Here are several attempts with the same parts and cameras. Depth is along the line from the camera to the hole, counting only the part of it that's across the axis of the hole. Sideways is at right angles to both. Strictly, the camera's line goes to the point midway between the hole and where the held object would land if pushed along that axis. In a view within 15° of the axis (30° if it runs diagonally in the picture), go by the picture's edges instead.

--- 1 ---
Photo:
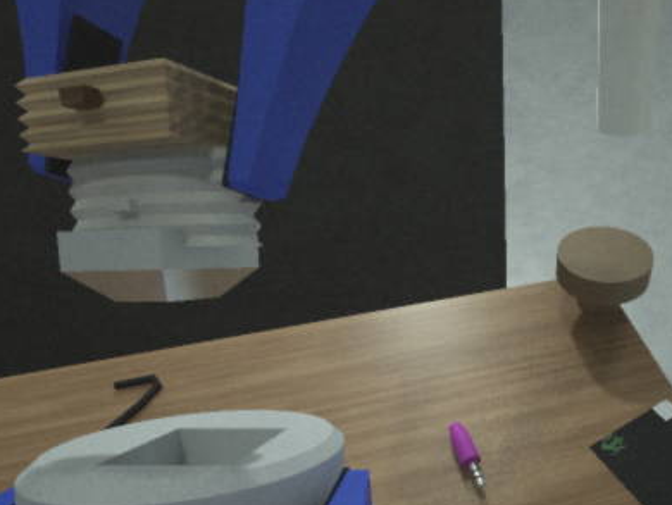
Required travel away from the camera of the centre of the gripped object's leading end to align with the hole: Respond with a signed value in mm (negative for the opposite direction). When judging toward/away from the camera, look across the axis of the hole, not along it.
-4.2
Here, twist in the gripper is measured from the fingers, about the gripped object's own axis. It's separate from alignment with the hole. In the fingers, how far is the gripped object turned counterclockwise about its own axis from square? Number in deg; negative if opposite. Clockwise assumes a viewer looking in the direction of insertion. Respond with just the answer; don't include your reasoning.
+1
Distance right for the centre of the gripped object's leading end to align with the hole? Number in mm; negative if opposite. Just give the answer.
+4.7
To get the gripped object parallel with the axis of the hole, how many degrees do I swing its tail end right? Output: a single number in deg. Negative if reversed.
+2

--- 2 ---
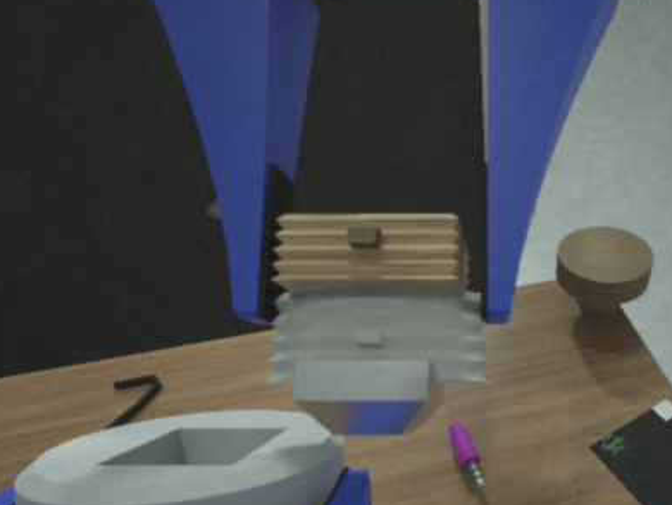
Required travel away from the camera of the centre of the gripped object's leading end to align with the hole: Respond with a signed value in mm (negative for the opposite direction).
+15.1
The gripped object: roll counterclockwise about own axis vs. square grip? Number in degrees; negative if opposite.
0
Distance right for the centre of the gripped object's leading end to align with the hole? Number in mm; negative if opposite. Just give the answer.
-30.2
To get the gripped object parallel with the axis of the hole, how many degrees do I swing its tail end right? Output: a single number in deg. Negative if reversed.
-5

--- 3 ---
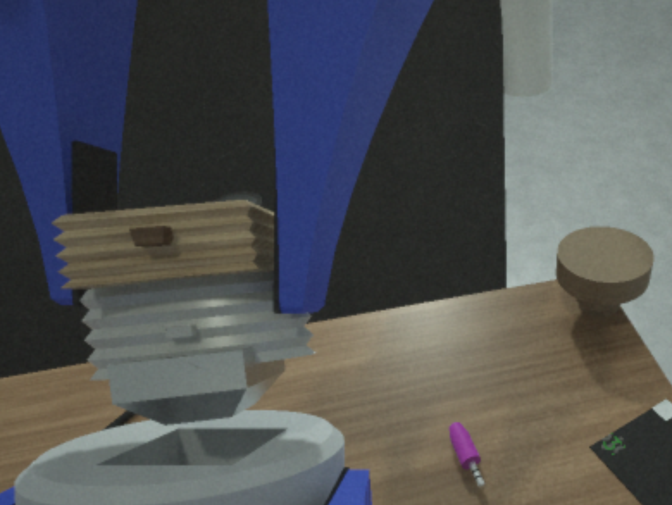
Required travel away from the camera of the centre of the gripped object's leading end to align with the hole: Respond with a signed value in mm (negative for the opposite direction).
-2.6
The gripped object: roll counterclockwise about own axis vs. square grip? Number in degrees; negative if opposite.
+11
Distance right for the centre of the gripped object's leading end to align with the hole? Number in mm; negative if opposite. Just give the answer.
-1.9
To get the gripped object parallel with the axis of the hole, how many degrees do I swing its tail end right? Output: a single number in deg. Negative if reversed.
+5

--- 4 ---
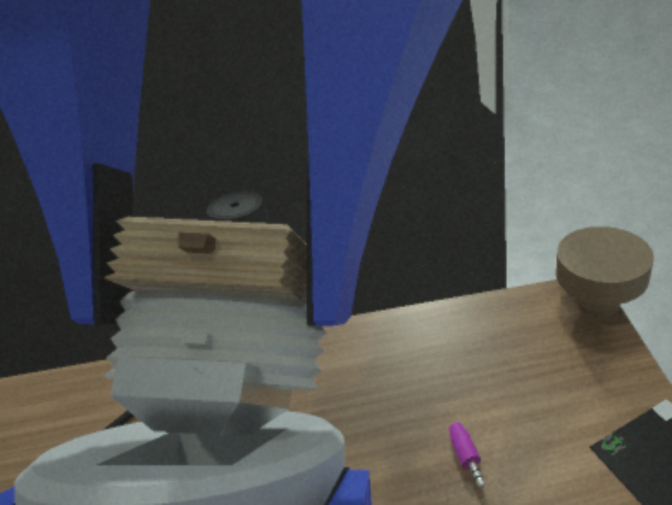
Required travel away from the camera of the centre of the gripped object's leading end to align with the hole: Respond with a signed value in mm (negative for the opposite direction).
-0.2
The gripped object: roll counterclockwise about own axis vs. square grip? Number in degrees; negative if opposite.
0
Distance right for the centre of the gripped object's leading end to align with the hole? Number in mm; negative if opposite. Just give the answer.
-0.3
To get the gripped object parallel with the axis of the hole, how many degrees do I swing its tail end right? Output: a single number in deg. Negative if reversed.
-10

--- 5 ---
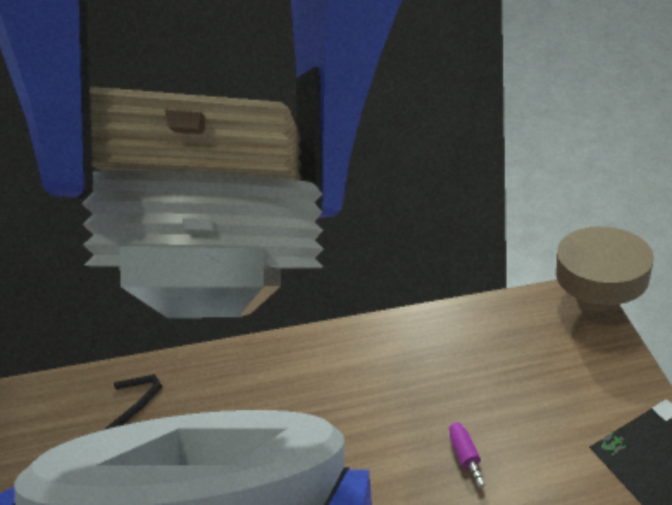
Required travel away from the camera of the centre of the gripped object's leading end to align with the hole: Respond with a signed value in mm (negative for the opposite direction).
-3.3
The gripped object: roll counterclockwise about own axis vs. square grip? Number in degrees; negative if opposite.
-29
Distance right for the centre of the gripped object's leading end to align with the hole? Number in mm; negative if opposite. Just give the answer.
-2.3
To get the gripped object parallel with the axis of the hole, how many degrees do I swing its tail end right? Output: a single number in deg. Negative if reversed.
0

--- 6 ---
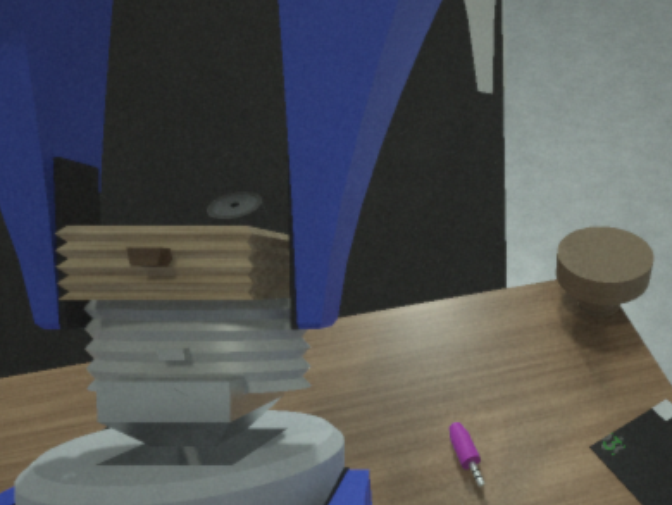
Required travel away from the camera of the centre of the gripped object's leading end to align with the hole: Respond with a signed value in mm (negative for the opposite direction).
0.0
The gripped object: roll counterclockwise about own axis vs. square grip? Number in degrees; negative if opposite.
0
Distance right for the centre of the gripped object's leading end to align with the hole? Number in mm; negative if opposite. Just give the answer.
0.0
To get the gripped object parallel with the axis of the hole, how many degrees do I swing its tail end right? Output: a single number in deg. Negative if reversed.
0

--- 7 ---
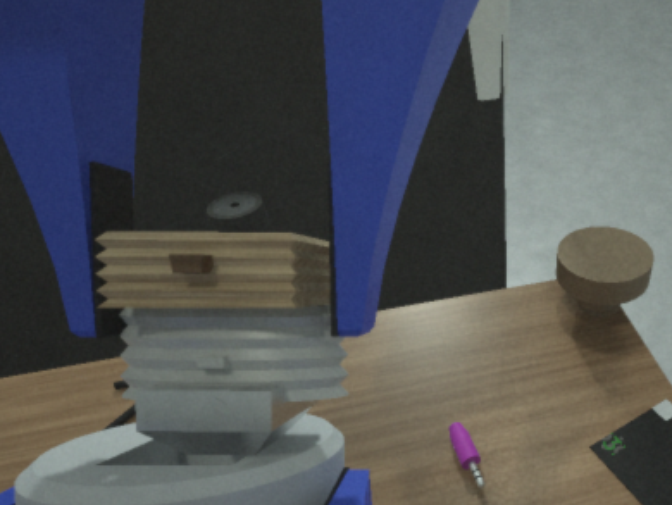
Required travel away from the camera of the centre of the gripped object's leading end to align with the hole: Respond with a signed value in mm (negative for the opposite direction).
+4.9
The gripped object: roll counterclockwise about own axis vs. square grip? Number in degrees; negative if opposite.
0
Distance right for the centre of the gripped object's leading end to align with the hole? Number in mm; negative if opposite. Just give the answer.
-6.0
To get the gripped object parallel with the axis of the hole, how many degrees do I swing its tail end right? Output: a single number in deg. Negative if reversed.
0

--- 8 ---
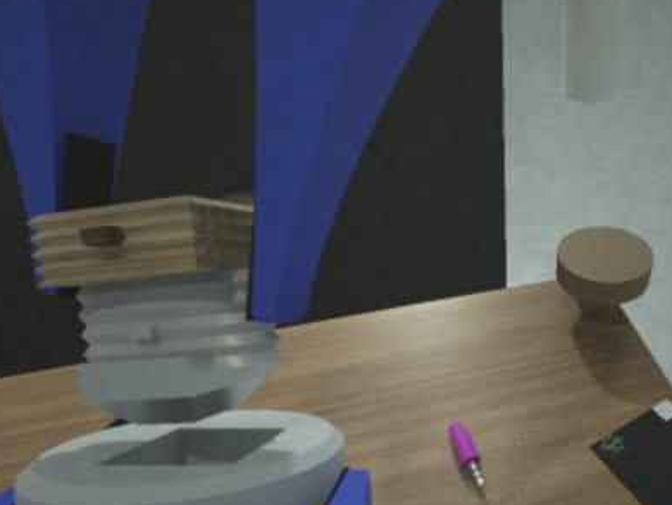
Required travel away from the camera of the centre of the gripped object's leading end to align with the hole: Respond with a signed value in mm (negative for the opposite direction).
-2.1
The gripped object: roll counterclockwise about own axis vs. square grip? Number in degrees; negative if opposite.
+1
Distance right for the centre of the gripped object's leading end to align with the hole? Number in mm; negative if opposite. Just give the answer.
+1.9
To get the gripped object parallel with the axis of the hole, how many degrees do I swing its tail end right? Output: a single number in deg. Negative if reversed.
+5
